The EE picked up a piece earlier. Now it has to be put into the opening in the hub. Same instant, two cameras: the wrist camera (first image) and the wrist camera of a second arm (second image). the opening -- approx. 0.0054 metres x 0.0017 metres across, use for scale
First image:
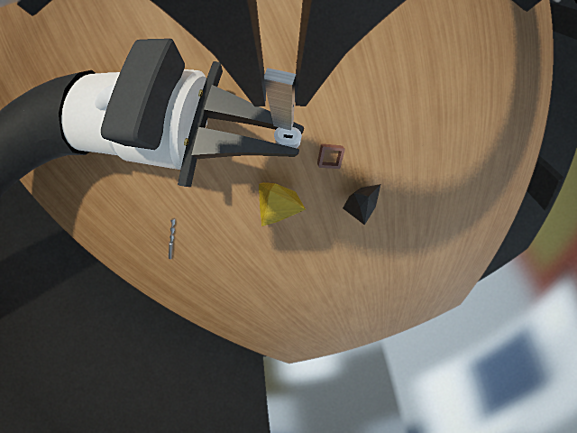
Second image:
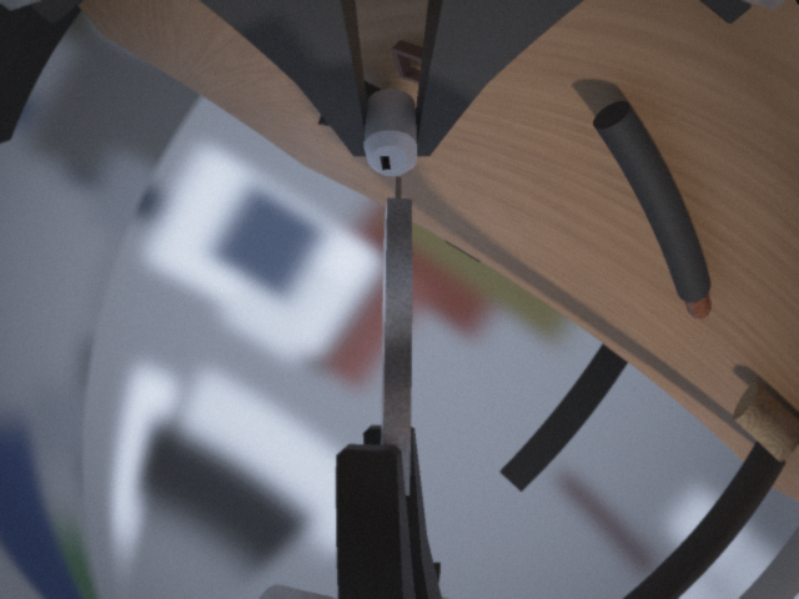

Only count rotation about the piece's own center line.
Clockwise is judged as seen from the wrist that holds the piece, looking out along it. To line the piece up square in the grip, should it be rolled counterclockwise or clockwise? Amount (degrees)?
16.6° counterclockwise
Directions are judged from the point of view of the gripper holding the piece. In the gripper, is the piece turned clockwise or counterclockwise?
Clockwise
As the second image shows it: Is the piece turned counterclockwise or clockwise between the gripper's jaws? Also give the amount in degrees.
16.6° clockwise
